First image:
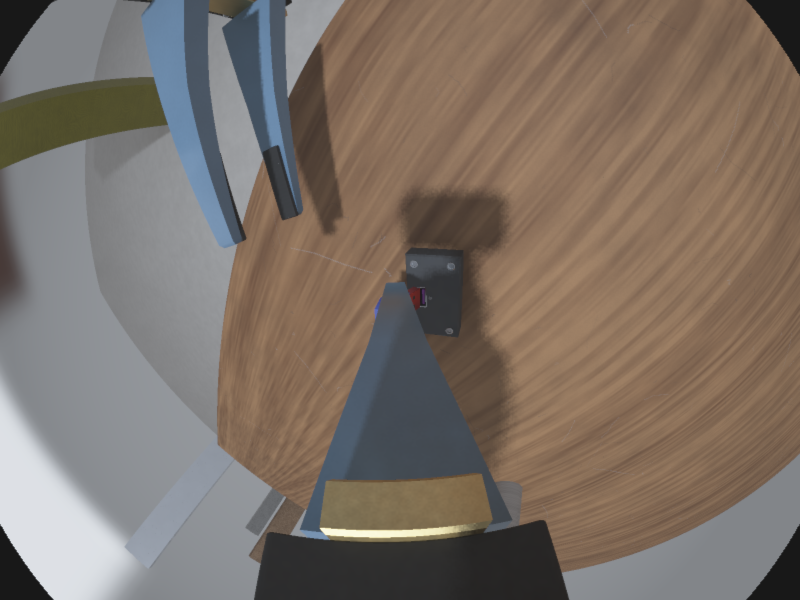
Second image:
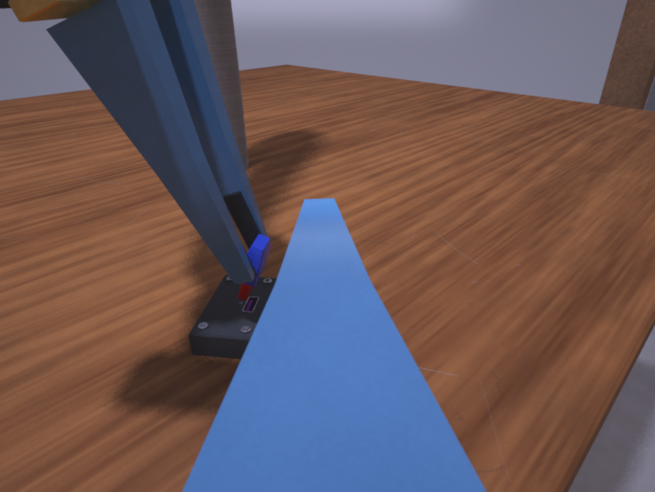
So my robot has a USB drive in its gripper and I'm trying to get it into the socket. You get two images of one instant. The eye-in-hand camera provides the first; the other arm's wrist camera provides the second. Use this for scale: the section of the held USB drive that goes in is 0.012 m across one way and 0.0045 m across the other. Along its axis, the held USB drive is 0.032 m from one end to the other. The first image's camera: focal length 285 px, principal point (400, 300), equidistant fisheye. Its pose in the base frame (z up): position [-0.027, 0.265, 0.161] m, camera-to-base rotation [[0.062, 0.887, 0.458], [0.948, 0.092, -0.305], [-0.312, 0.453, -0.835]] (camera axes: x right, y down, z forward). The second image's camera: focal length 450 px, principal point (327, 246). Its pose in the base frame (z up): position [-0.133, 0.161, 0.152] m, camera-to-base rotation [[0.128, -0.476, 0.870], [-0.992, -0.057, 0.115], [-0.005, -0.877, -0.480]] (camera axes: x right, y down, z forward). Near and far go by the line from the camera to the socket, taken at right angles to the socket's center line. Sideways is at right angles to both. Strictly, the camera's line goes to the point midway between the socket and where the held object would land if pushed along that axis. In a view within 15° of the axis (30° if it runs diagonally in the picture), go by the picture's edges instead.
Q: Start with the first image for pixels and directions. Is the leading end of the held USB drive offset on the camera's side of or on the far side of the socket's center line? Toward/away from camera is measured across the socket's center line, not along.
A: Camera's side
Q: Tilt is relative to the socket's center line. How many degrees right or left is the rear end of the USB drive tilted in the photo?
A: 18° left.
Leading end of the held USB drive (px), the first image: (416, 297)
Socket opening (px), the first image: (421, 297)
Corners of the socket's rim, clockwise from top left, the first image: (417, 287), (425, 288), (425, 306), (417, 305)
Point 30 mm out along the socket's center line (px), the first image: (407, 323)
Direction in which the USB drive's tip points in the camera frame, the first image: [0.61, -0.37, 0.70]
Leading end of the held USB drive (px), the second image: (245, 292)
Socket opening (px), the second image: (250, 304)
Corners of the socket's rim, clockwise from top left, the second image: (249, 296), (258, 297), (252, 311), (242, 310)
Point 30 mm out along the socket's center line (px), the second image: (245, 253)
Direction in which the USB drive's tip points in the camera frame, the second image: [-0.32, 0.80, 0.51]
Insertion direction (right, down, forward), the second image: [0.01, 0.88, 0.48]
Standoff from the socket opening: 10.9 mm
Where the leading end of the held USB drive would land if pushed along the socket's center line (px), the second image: (247, 310)
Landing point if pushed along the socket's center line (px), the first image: (421, 288)
